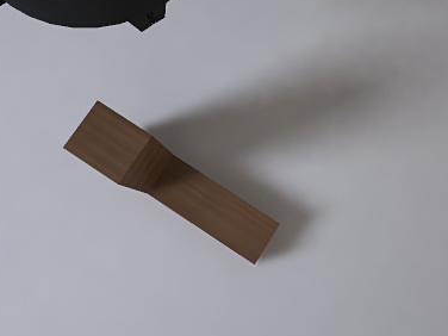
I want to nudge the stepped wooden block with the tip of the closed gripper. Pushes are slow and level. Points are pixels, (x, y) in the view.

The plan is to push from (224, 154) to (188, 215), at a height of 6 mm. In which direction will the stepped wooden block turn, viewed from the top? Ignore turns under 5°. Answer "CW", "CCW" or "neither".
CW
